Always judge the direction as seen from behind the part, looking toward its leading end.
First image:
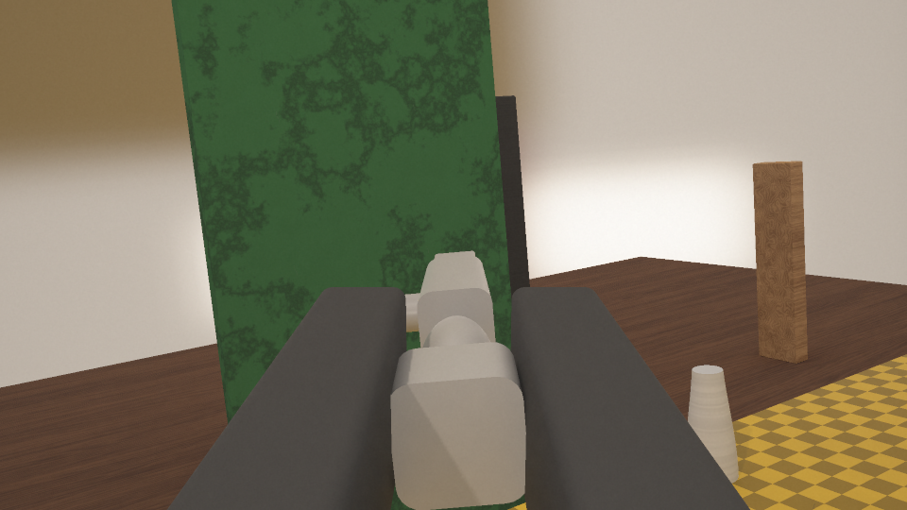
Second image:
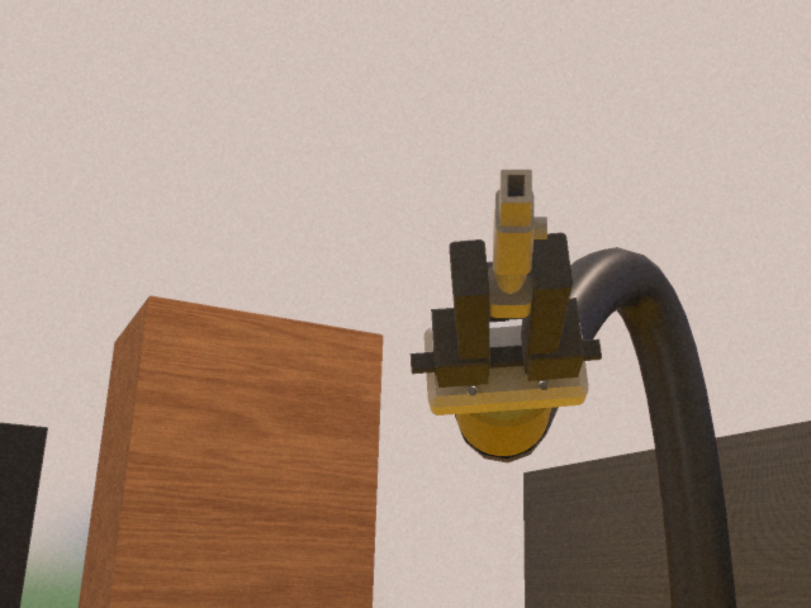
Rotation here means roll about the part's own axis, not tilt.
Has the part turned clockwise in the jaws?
no
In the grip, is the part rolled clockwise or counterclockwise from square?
counterclockwise
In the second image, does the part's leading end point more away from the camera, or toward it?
toward
